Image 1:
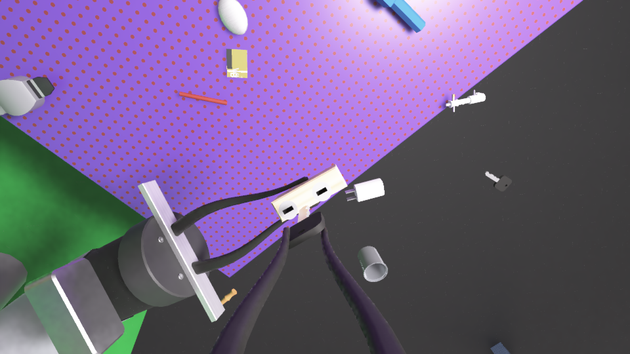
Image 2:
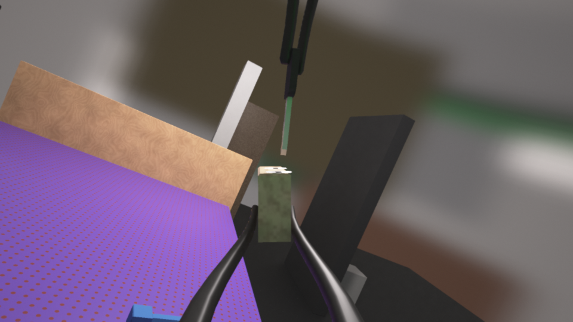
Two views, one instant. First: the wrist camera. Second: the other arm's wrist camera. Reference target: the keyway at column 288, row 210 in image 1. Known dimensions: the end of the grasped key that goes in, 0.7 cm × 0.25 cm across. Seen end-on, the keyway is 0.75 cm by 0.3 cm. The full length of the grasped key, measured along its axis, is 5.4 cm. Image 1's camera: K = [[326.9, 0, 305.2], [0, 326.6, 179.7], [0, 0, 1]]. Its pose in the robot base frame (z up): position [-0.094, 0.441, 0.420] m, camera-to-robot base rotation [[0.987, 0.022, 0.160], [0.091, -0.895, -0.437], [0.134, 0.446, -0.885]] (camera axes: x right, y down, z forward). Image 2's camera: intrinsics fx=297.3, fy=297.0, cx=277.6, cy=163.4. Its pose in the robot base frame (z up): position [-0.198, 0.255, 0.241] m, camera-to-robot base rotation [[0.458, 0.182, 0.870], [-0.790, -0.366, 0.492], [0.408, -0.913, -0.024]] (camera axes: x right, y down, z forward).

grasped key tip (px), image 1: [304, 208]
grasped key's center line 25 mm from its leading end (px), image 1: [304, 219]
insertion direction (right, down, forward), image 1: [0.07, -0.10, 0.99]
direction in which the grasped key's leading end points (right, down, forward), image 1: [0.02, -0.19, 0.98]
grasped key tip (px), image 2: [283, 155]
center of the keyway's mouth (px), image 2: [278, 172]
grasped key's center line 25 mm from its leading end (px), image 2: [288, 107]
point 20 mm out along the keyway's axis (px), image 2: [278, 131]
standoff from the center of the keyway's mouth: 8.0 mm
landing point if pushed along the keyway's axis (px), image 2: [283, 170]
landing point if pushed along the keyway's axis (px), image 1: [305, 205]
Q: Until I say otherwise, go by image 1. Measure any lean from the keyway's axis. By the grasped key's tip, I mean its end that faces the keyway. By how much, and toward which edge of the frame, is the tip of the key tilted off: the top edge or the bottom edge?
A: 5° toward the top edge
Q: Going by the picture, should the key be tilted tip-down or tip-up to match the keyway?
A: tip-down
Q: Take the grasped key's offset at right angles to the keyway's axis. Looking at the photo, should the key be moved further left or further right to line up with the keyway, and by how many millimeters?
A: Further left, 11.9 mm
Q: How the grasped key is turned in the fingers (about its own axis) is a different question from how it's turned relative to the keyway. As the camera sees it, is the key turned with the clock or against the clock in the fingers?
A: against
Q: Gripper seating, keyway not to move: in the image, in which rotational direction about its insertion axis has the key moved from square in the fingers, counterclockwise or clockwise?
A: Counterclockwise
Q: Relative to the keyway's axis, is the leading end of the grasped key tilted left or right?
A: left
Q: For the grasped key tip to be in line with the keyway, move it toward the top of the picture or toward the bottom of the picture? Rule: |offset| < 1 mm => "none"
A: down
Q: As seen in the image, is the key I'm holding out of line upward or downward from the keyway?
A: upward
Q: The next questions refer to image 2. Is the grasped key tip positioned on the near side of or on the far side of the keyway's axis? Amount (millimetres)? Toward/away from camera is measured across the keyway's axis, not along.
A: far side, 12.1 mm
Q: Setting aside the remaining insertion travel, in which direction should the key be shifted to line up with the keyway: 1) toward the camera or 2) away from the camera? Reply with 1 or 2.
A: 1
